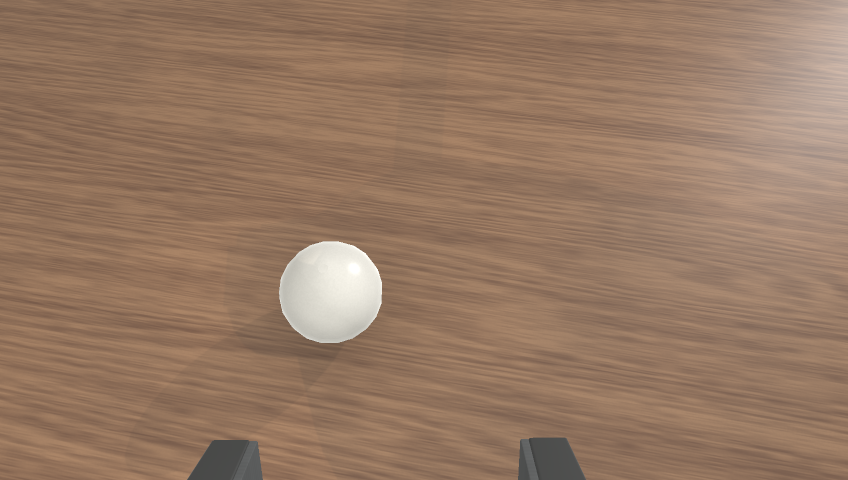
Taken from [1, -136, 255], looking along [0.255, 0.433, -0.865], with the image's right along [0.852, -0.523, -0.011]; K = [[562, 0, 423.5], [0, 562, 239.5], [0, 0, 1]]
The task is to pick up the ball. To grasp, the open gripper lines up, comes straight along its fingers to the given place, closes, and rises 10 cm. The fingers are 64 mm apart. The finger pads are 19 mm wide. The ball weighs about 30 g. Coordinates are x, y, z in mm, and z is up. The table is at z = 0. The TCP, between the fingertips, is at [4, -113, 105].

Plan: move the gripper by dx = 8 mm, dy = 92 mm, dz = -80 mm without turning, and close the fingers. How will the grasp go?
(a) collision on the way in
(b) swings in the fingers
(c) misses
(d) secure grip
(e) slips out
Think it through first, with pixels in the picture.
Open fingertips: [242, 300] and [385, 298]
Their height above the table: 24 mm
Way in: clear.
The fingers overlap it by 19 mm from their tips.
Width at the pads: 44 mm
Once gripped, the pads press on it about 20° from head-on.
Weight: about 30 g
Center of mass: [331, 291]
The pads can hold that.
Answer: d

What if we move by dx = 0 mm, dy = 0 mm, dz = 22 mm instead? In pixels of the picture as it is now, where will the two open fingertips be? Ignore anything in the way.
[235, 456] and [532, 454]

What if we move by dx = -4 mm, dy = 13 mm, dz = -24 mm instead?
[254, 451] and [471, 450]
